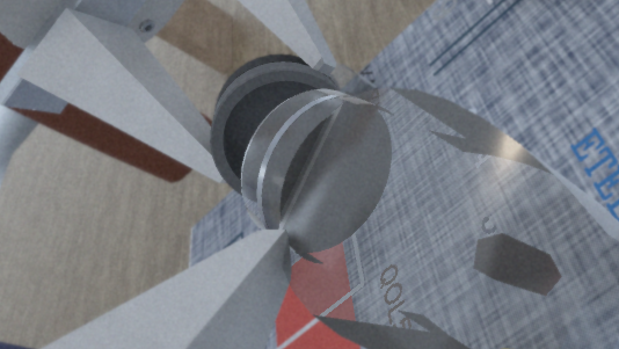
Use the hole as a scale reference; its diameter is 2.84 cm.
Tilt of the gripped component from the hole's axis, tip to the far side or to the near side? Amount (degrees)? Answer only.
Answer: 12° to the near side
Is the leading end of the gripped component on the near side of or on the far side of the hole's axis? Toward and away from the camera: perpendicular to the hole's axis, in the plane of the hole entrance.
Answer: Near side
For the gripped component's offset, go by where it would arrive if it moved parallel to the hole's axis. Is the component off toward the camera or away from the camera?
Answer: toward the camera
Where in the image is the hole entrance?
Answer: [286, 139]
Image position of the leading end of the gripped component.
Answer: [307, 162]
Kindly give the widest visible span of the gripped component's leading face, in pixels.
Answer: 150
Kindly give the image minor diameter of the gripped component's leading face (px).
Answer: 110
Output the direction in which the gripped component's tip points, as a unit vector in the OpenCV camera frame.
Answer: [-0.73, -0.24, 0.64]
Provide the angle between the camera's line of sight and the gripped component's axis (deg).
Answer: 42
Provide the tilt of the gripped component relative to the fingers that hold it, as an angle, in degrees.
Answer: 50
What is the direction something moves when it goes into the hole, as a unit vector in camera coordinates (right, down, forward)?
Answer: [-0.28, -0.23, 0.93]
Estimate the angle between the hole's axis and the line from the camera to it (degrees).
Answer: 17
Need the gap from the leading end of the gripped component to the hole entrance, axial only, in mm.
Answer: 35.7
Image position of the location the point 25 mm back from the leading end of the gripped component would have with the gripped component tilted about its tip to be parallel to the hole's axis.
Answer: [324, 219]
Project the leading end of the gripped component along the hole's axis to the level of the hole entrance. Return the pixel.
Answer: [292, 114]
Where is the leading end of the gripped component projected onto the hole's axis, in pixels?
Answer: [299, 195]
